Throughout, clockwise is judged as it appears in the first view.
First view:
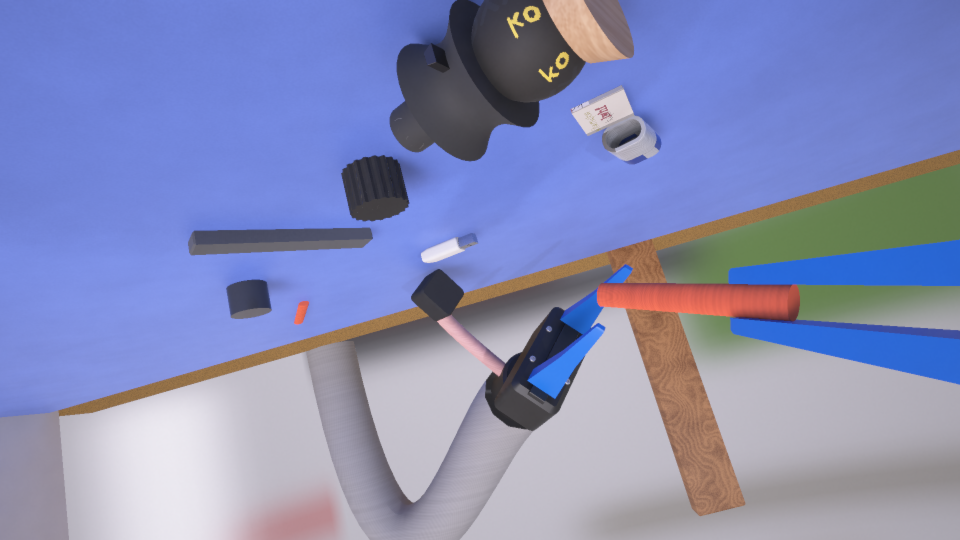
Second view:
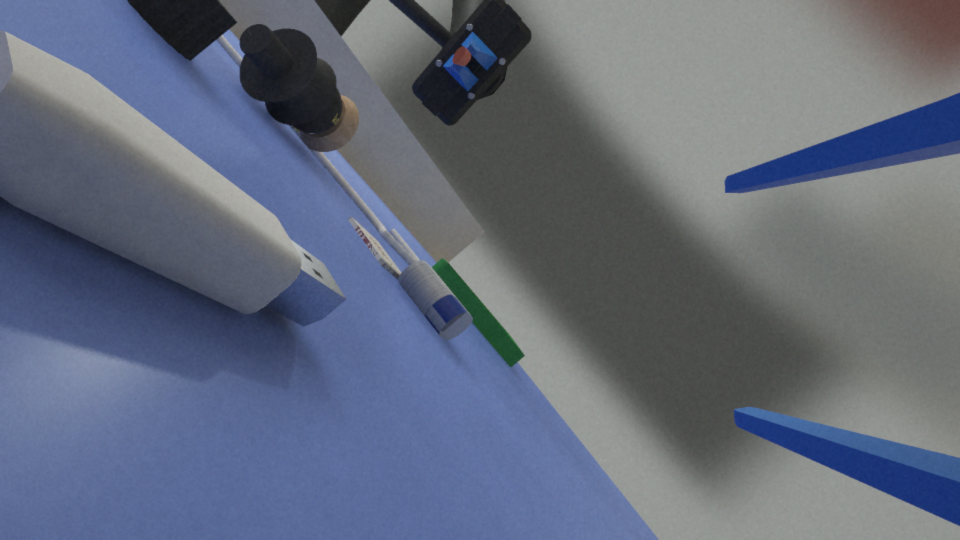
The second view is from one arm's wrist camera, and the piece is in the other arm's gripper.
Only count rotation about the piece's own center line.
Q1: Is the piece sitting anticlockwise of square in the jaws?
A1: No

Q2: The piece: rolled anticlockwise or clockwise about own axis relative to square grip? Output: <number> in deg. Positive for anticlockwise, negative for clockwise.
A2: -7

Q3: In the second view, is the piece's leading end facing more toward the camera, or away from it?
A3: Toward
